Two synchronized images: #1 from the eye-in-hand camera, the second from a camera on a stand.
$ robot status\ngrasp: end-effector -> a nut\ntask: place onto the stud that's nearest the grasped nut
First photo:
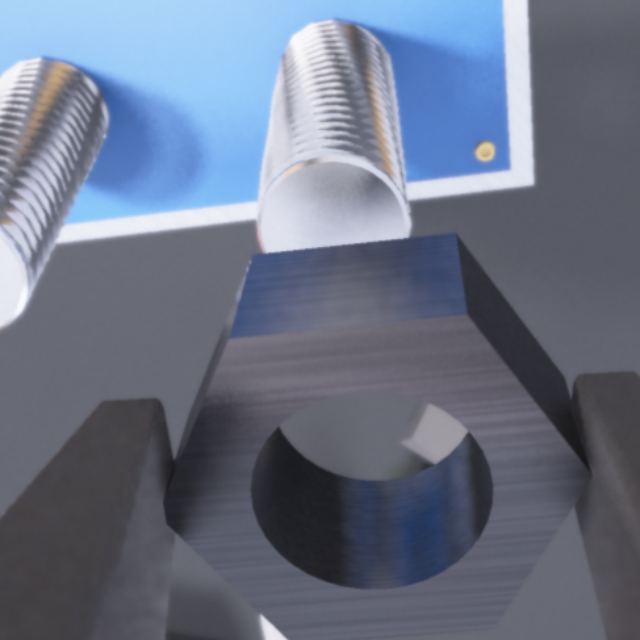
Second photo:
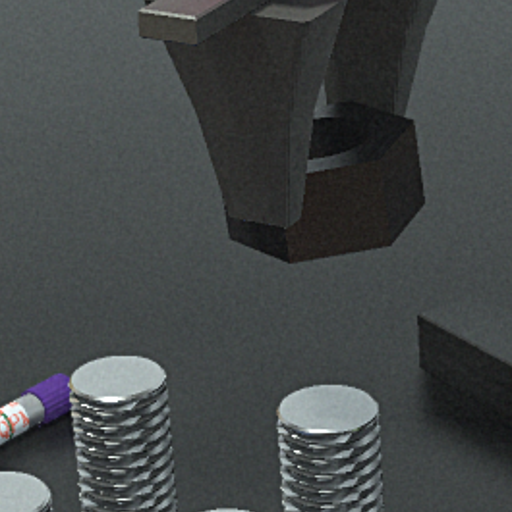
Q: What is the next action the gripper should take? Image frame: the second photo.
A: Tilt the nut's tail end 5° to the right, pivoting on its leading end. Shift the nut 2.6 mm to the left and 4.3 mm toward the viewer. Then slide it straight on.
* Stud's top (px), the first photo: (333, 229)
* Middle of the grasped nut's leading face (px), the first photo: (374, 394)
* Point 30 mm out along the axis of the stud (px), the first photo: (332, 332)
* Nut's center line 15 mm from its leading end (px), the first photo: (372, 466)
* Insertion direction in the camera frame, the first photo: [-0.02, -0.56, 0.82]
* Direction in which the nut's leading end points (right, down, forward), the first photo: [0.02, -0.50, 0.86]
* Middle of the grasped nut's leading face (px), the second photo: (327, 222)
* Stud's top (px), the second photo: (327, 406)
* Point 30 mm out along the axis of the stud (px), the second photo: (319, 287)
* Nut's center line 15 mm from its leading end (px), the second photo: (318, 160)
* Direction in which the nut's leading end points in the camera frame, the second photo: [0.17, 0.92, 0.34]
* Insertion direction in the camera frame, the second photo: [0.09, 0.93, 0.35]
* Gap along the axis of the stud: 43.9 mm
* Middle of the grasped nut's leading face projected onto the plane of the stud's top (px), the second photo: (338, 397)
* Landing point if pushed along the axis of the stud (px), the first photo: (366, 230)
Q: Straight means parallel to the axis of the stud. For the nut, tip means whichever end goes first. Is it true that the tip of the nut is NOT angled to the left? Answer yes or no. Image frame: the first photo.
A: yes
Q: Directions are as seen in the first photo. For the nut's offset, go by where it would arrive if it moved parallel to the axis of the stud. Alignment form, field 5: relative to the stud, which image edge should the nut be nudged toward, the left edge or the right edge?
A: Left edge
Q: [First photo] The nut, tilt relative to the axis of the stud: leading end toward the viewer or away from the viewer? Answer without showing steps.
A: Away
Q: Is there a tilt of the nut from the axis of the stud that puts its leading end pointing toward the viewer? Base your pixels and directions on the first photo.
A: No
